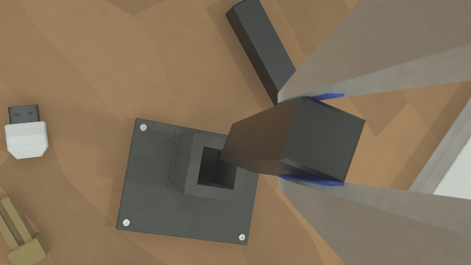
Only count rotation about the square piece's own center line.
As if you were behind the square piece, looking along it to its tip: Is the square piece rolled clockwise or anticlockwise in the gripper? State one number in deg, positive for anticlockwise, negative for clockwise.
-21
